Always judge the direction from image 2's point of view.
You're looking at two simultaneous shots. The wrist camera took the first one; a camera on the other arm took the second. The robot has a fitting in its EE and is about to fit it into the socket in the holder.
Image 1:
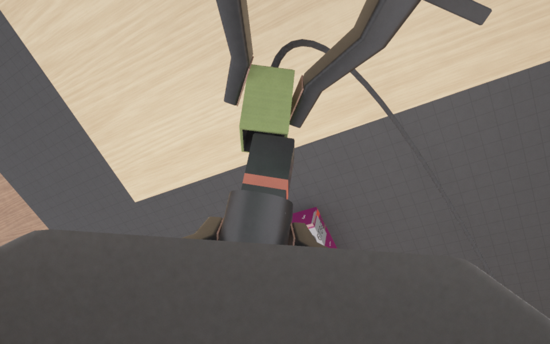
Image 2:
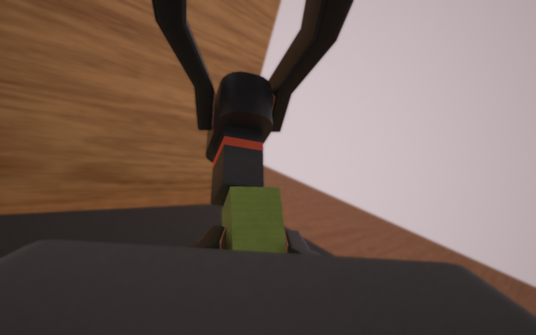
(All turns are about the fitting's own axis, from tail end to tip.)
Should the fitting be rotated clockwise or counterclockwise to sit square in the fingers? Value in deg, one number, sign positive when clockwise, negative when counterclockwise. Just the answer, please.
-6

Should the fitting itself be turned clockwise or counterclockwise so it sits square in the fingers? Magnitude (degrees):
Counterclockwise, 6°
